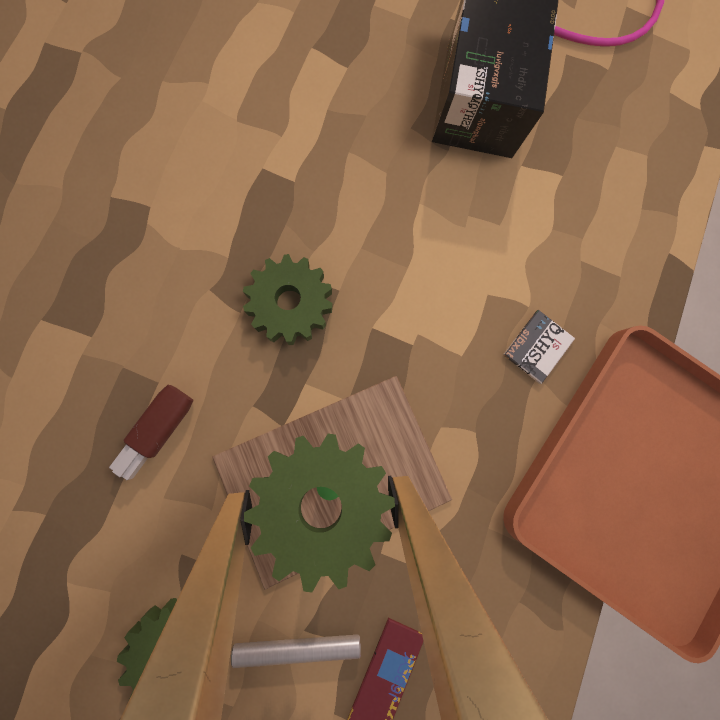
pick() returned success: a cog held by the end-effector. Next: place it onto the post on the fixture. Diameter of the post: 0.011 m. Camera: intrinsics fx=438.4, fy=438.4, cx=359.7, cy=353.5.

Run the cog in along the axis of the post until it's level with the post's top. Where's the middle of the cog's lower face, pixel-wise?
[323, 492]
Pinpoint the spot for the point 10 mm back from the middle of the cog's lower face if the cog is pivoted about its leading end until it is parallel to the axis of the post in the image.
[320, 512]
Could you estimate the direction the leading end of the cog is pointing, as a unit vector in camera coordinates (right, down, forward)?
[-0.06, 0.26, 0.96]
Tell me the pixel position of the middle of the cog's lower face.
[321, 506]
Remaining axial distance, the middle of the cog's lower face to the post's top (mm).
Hard to tell from nearly end-on: probably 17 to 37 mm. A side view would help.
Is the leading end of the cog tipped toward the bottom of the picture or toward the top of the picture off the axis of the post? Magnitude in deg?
7° down
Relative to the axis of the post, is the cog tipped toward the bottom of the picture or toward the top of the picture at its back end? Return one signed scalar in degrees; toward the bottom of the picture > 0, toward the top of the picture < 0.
-7
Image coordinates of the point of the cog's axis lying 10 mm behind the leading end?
[320, 508]
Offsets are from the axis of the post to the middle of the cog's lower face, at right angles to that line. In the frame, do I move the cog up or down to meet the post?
up
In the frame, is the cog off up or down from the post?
down
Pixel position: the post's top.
[329, 486]
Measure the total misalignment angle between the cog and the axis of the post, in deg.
7
